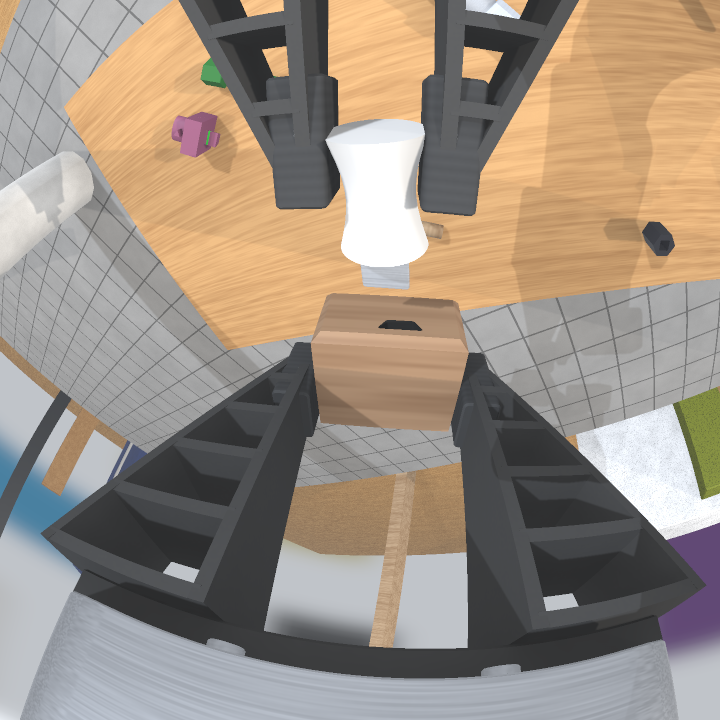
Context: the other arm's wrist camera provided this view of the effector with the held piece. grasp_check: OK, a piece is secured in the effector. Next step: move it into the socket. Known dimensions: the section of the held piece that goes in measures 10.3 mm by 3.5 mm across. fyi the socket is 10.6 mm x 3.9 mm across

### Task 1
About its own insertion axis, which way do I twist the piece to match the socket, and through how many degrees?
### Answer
Counterclockwise, through 7 degrees.

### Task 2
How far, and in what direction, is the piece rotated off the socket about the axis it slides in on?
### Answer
7 degrees clockwise

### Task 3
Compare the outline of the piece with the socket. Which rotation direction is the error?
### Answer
Clockwise

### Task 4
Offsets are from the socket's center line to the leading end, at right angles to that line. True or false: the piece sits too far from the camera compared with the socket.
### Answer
False

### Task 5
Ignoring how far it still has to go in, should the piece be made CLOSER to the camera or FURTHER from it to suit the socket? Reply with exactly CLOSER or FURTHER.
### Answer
FURTHER

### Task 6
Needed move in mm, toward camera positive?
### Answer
-1.1 mm

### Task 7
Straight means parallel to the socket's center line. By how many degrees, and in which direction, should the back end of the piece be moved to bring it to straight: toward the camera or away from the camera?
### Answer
11°, away from the camera

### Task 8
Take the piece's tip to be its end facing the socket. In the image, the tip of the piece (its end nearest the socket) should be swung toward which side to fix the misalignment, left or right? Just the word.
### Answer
left

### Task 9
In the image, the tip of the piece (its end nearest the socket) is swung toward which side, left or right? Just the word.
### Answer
right

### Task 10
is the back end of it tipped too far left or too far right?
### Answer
left

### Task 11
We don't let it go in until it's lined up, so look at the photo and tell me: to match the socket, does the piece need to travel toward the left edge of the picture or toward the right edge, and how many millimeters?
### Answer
Toward the right edge, 3.6 mm

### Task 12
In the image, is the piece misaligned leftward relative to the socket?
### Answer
Yes
